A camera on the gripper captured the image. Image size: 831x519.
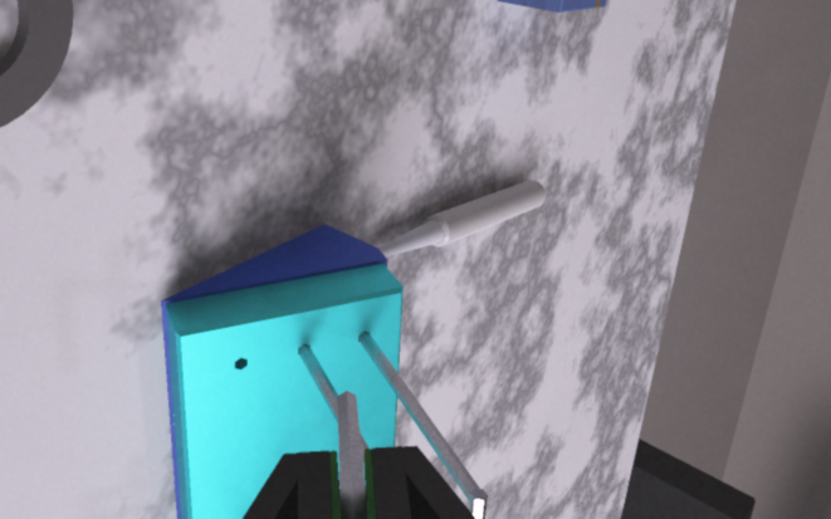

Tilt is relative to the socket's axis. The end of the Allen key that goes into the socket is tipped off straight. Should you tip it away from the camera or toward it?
toward
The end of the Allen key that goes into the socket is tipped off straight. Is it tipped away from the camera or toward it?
away
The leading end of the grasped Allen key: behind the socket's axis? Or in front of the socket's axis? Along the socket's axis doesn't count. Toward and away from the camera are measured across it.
In front
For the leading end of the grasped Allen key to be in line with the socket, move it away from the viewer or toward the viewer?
Away
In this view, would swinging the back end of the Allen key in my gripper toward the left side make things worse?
Yes
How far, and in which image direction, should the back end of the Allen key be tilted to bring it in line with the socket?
11° to the right
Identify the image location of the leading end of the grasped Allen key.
(347, 400)
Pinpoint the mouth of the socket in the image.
(241, 363)
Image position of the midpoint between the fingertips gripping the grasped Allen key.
(352, 479)
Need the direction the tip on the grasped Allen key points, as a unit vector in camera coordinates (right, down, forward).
[-0.01, -0.01, 1.00]
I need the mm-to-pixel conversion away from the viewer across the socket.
3.5
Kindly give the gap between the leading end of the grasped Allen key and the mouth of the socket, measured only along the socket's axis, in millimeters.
64.5
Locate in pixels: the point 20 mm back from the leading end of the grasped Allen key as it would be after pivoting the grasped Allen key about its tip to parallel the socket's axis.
(408, 503)
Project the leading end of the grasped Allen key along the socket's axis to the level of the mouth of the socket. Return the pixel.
(233, 209)
